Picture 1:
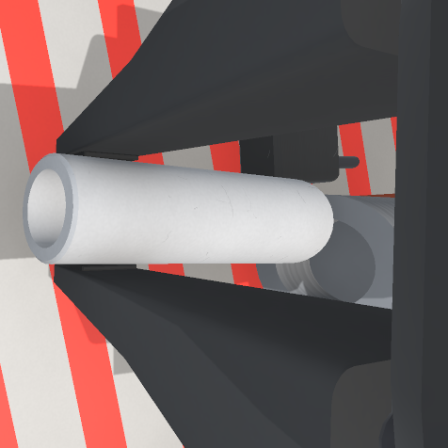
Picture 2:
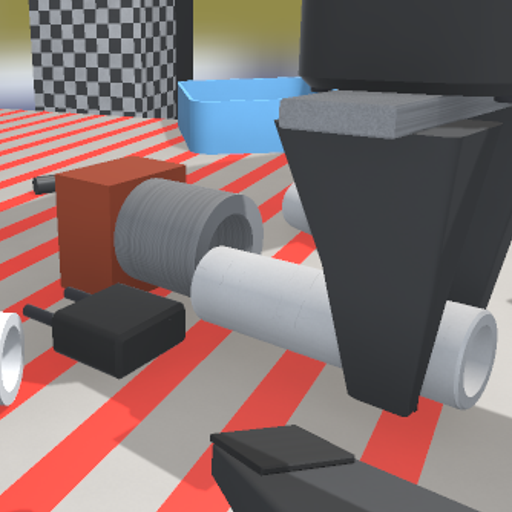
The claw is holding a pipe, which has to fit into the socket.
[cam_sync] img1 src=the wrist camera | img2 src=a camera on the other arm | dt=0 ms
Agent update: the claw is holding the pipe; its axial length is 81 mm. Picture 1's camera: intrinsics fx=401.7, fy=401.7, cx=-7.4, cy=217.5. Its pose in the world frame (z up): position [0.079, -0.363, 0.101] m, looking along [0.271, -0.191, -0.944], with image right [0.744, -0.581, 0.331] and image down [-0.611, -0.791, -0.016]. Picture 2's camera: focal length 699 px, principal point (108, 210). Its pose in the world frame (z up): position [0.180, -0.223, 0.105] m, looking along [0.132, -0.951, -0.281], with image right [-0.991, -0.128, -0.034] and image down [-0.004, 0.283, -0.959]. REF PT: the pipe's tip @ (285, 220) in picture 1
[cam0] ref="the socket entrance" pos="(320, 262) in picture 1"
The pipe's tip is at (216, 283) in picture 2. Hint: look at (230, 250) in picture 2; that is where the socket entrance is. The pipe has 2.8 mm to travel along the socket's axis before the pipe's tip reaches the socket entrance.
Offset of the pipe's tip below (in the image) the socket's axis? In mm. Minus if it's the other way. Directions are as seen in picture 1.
-12
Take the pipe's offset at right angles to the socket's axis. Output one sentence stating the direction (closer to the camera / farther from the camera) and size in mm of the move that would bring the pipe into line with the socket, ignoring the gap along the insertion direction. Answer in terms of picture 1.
Move it 7 mm closer to the camera.
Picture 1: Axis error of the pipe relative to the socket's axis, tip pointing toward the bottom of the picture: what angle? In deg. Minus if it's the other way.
+1.3
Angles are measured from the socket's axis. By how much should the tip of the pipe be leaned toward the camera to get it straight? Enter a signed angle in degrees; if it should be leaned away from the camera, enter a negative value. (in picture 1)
1.8°
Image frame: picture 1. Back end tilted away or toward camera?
toward
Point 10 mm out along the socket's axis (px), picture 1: (295, 263)
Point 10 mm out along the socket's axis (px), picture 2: (256, 257)
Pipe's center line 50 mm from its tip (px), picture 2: (359, 326)
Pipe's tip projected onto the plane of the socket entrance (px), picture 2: (209, 281)
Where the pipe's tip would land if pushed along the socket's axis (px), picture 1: (291, 221)
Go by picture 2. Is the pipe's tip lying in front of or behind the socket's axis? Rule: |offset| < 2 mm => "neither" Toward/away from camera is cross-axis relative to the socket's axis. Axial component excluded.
In front
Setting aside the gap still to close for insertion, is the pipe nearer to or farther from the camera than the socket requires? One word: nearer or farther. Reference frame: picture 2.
nearer
